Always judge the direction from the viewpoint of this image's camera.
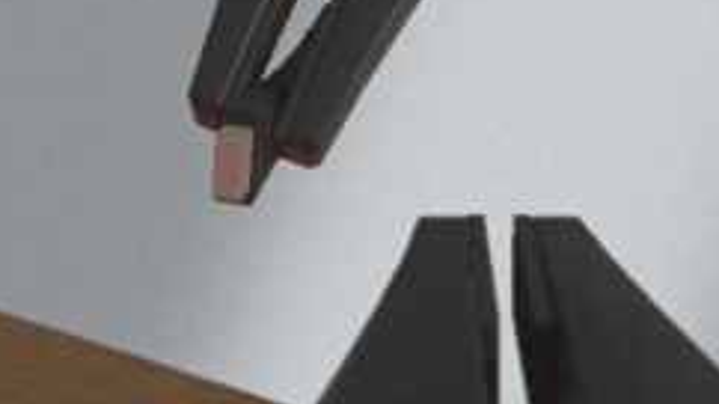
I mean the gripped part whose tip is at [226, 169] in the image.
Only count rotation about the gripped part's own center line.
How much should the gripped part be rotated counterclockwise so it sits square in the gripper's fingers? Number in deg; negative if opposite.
-14
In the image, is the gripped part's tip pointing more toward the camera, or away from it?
toward
